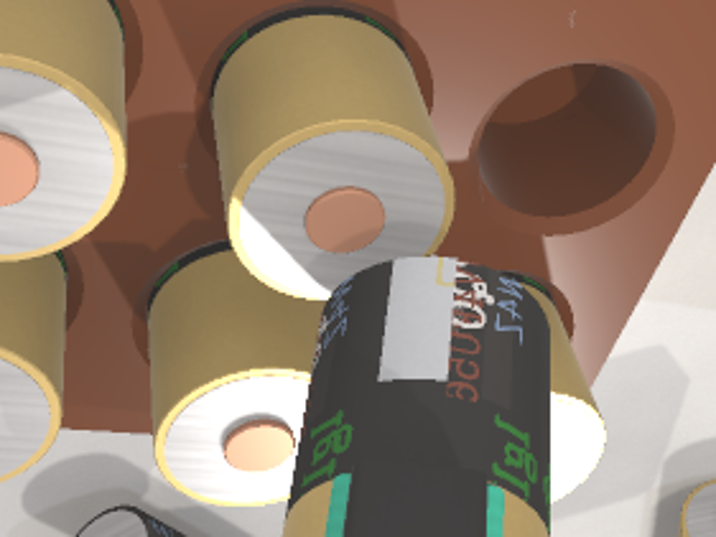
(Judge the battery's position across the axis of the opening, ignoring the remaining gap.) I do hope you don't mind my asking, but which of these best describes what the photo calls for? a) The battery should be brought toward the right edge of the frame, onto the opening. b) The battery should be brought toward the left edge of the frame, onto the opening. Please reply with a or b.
a

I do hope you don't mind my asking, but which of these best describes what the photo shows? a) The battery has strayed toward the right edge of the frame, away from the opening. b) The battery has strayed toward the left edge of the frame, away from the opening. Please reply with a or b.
b

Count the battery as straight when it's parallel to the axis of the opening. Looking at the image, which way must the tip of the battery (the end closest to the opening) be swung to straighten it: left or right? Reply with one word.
left

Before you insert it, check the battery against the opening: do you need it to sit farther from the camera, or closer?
Farther
